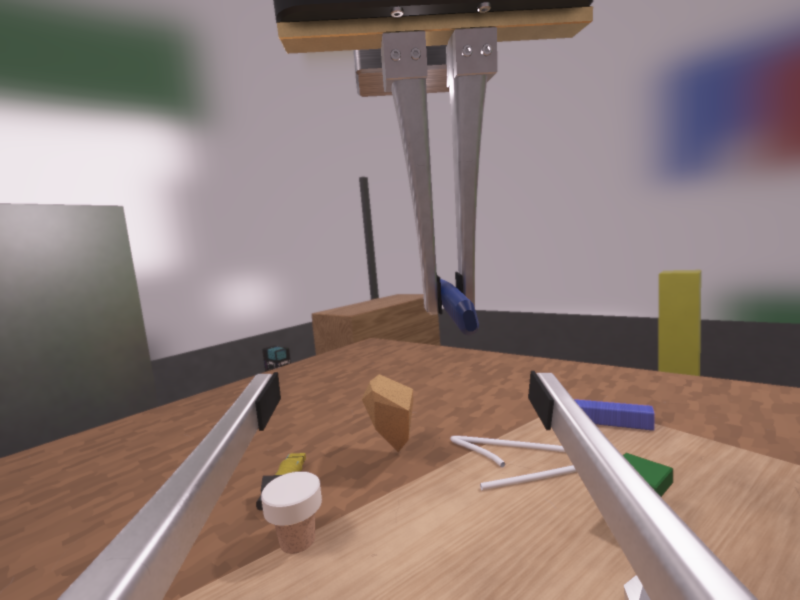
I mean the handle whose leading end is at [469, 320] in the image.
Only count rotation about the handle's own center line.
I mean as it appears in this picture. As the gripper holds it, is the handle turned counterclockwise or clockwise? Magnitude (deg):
Counterclockwise, 12°
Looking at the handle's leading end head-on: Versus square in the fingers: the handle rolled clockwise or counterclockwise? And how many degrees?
Counterclockwise, 12°
